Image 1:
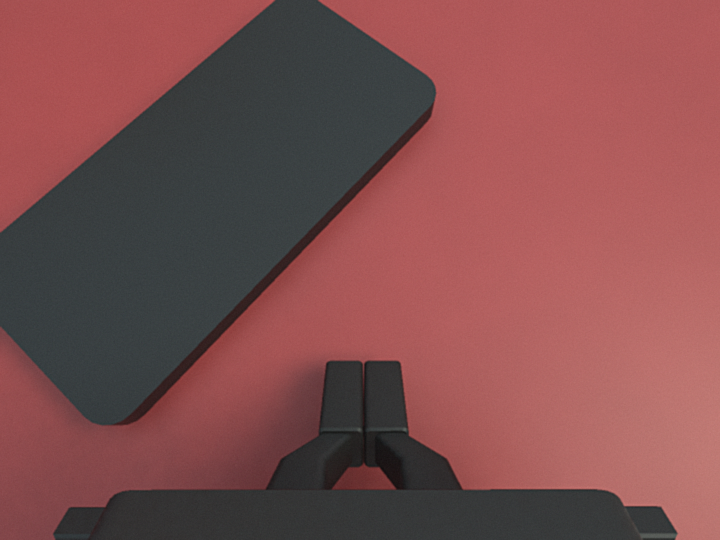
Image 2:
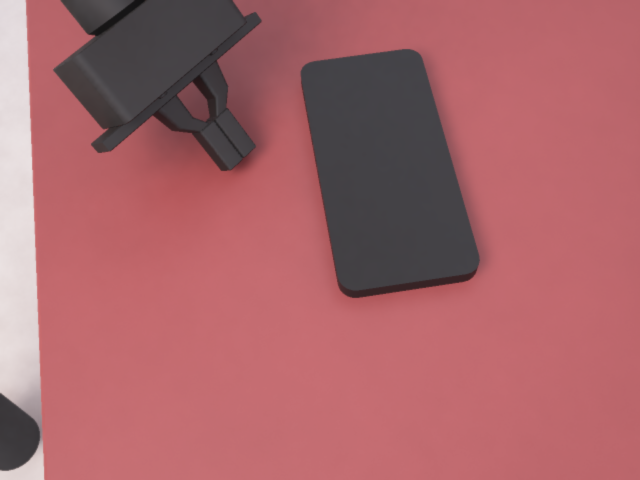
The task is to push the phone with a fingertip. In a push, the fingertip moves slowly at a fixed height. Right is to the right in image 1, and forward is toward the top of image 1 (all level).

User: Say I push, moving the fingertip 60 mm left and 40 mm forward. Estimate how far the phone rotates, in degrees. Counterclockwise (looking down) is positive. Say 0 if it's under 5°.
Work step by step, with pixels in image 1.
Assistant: The push goes from [363, 377] to [161, 241].
In image 1, it goes mostly left.
The center of mass is at [218, 182].
The push's line passes below the center of mass.
Pushing left, below the center of mass, turns it clockwise.
Answer: -27

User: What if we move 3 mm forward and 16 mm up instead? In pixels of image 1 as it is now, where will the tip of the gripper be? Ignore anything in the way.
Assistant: [363, 357]
